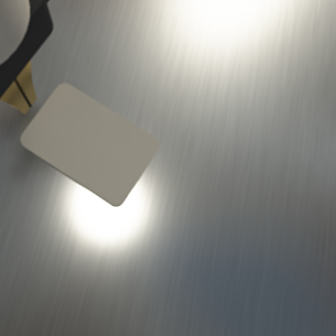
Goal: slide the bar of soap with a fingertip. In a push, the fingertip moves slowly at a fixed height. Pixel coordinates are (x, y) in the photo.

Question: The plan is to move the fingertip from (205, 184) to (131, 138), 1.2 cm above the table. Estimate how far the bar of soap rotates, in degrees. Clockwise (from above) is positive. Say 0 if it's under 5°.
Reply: -10
